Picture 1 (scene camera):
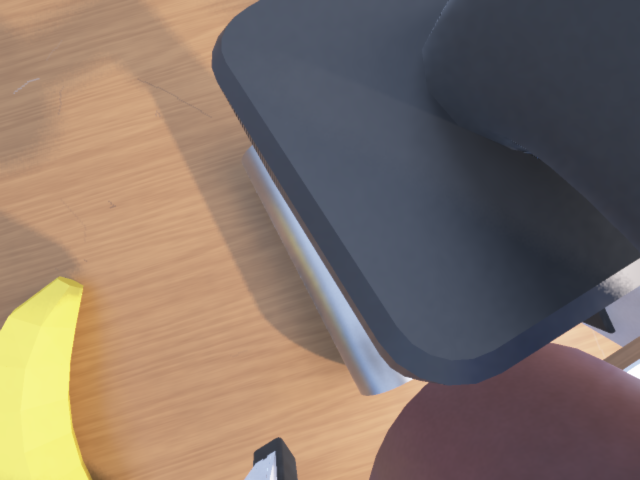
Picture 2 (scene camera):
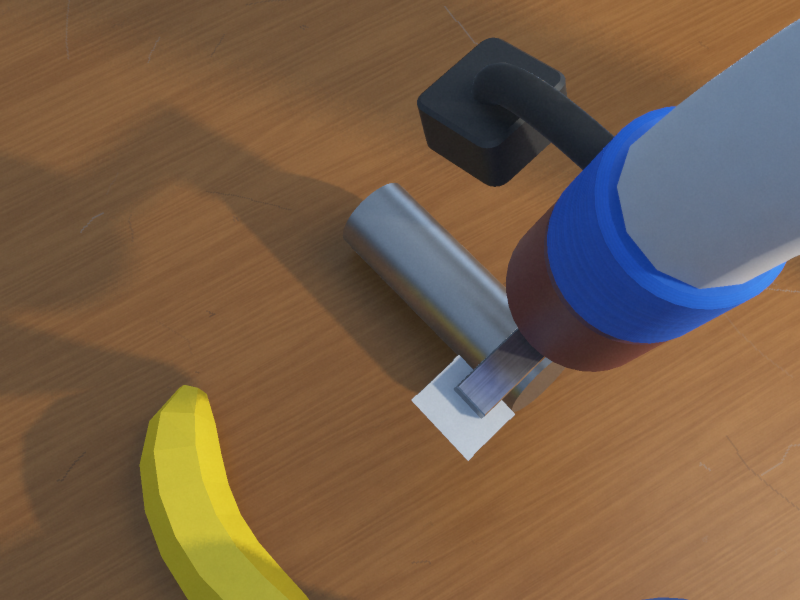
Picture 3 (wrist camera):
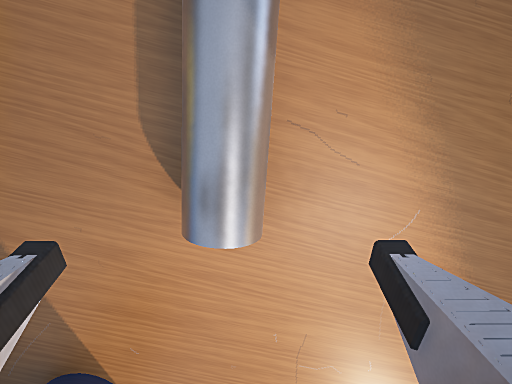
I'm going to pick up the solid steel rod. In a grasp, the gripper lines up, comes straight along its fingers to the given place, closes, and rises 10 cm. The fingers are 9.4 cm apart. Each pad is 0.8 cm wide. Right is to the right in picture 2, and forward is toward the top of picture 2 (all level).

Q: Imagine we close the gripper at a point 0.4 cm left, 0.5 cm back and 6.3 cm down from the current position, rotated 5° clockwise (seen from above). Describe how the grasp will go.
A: A finger hits the table on the way in.
